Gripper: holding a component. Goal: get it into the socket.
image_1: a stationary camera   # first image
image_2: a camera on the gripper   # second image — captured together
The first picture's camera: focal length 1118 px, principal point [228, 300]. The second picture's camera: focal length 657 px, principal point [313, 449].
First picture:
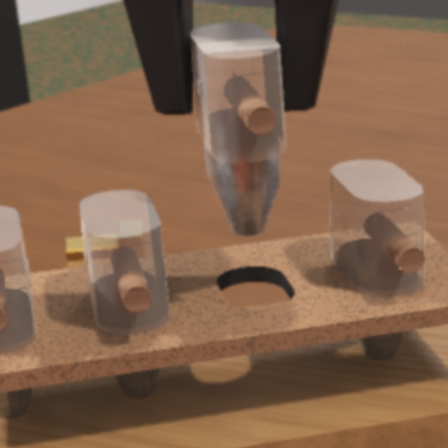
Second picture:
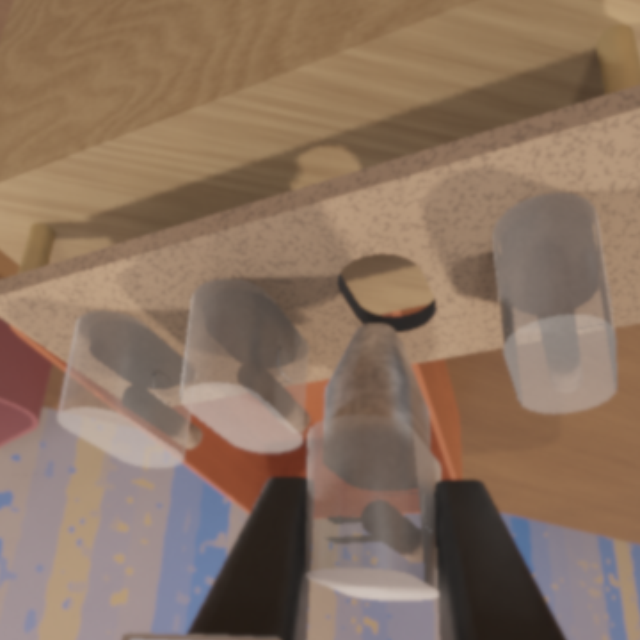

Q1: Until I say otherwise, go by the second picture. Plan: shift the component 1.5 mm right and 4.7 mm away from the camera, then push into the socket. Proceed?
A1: Not yet. Swing the component's tail end 3° toward the camera, pivoting on its tip. Then make that move, and slide it straight in.

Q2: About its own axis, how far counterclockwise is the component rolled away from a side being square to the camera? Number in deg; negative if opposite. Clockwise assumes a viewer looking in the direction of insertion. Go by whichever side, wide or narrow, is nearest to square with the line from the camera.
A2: +19

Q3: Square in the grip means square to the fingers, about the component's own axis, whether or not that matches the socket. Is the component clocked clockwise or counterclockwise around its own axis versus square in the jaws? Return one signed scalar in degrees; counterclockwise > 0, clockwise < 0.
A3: +19
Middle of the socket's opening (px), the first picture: [254, 286]
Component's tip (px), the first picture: [246, 225]
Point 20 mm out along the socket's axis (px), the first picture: [249, 198]
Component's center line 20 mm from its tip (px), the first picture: [240, 137]
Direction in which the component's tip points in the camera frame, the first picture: [0.07, 0.89, 0.45]
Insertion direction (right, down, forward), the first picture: [0.07, 0.91, 0.40]
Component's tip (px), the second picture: [379, 340]
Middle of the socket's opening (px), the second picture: [388, 296]
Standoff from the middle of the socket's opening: 12.1 mm
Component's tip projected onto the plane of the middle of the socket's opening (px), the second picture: [379, 280]
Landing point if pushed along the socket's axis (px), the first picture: [249, 277]
